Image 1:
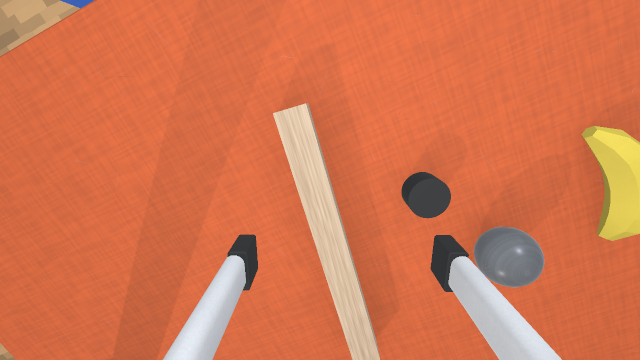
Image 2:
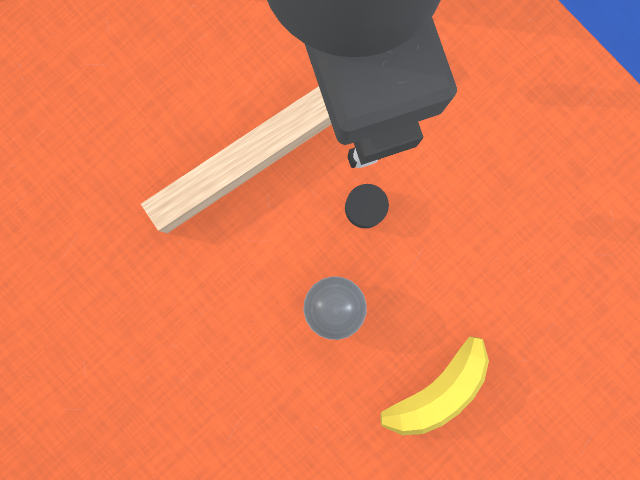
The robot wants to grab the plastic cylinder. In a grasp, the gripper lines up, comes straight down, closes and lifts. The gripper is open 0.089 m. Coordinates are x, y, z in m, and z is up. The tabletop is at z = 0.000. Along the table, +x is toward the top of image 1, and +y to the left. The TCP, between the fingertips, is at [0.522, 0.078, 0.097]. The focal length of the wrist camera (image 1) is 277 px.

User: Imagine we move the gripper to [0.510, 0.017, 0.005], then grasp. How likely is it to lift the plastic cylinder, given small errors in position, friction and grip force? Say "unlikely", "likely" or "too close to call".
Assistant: too close to call

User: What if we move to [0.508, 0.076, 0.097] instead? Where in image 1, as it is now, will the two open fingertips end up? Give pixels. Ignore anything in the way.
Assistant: [263, 275] and [433, 276]

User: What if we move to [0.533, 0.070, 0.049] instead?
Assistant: [284, 200] and [418, 200]

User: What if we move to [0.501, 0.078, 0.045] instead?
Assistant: [276, 240] and [401, 240]

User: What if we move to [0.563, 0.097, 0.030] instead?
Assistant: [248, 150] and [374, 150]

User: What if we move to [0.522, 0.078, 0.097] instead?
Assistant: [256, 252] and [430, 252]

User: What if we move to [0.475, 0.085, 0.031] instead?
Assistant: [271, 261] and [385, 262]

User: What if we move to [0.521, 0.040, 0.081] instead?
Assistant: [331, 239] and [489, 239]

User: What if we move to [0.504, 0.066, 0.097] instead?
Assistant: [282, 282] and [451, 283]
